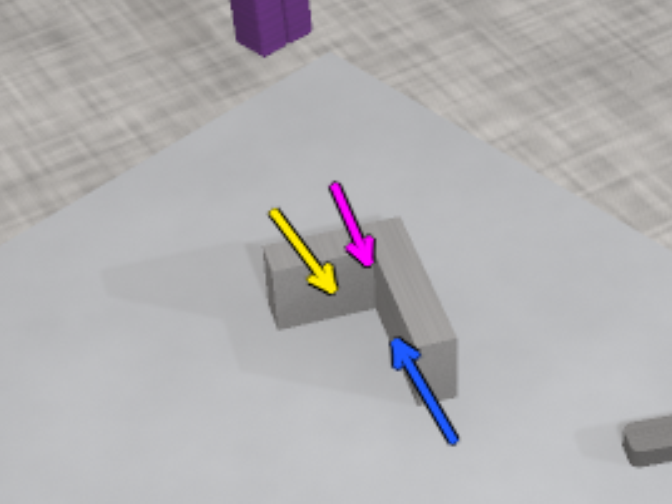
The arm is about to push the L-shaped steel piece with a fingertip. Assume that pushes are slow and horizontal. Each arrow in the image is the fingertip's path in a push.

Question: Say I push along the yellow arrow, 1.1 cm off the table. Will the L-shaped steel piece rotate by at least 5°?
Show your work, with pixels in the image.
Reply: The push goes from (274, 212) to (331, 288).
In the image, it goes mostly down.
The center of mass is at (376, 297). Projected to the push's height, it's at (376, 306).
The push's line passes left of the center of mass.
Pushing down, left of the center of mass, turns it counterclockwise.
Answer: Yes.
